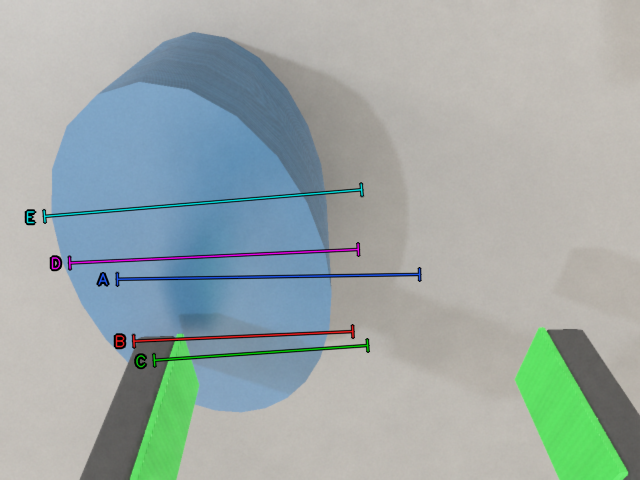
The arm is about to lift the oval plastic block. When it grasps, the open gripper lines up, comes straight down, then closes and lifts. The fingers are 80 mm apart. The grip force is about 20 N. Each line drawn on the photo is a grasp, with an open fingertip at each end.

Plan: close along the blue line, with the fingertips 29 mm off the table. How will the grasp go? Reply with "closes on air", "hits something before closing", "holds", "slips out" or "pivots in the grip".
hits something before closing
